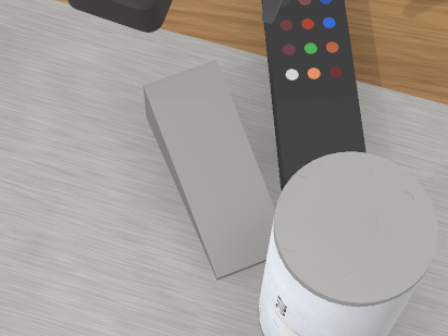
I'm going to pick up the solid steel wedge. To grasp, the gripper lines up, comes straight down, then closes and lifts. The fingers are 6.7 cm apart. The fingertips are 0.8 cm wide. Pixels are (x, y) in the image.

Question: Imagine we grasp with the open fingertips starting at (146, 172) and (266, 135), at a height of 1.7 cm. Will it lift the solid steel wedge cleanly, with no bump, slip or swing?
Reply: Yes
